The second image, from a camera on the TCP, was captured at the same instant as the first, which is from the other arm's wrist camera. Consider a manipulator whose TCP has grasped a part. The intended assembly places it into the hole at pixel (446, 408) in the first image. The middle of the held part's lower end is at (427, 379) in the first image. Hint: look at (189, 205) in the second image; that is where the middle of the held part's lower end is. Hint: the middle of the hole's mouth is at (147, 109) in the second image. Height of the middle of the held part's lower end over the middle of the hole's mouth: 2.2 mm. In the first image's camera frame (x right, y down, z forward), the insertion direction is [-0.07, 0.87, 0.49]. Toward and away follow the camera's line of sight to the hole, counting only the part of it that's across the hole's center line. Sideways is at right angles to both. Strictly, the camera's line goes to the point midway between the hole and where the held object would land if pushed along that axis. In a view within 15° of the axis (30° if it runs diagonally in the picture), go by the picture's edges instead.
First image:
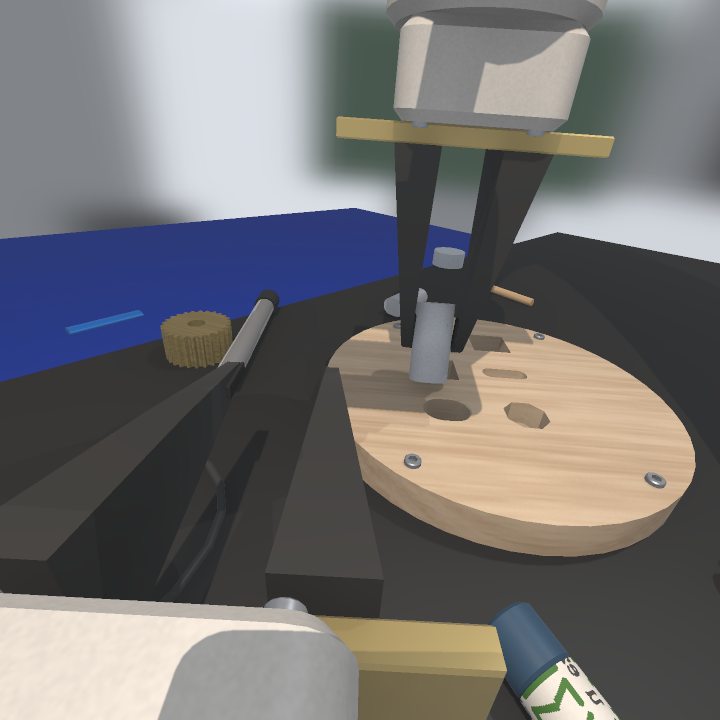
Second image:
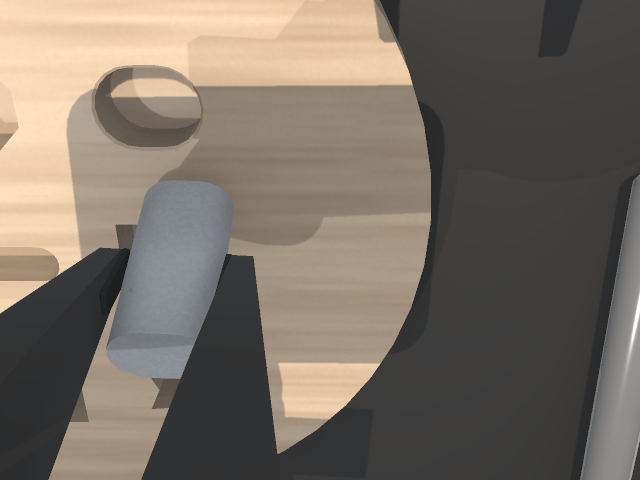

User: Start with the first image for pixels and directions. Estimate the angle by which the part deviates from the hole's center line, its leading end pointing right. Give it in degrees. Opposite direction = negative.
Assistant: 5

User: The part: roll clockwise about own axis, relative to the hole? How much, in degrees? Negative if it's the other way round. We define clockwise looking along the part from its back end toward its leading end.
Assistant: 3

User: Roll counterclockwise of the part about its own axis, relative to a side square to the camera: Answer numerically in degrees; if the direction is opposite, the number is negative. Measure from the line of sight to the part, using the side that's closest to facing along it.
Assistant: 6

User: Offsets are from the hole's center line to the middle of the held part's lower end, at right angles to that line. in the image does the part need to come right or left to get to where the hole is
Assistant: right

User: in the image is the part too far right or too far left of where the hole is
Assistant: too far left

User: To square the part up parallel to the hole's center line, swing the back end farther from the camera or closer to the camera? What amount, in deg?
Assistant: closer, 18°

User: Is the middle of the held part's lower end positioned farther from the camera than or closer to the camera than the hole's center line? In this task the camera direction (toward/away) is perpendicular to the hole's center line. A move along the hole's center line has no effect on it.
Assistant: farther

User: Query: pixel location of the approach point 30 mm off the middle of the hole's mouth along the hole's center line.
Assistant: (460, 343)

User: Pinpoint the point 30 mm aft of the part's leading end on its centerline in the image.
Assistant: (434, 312)

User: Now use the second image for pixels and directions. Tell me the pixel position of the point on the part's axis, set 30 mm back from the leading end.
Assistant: (164, 335)

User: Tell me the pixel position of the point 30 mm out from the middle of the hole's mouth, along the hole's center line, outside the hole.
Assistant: (99, 176)

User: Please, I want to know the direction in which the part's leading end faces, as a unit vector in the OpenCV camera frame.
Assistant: [0.01, -0.74, 0.68]

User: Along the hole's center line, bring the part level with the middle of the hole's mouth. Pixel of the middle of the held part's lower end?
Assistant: (191, 200)

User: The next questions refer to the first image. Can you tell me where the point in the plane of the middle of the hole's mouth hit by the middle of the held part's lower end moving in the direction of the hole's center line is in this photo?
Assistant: (426, 383)

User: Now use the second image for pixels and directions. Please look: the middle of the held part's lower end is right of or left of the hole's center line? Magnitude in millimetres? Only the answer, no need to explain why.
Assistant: right, 15 mm

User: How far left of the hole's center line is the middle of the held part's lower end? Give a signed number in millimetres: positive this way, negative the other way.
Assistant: -15

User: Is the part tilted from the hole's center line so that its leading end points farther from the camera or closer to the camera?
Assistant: closer

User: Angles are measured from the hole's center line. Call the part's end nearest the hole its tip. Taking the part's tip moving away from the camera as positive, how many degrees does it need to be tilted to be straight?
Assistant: 16°
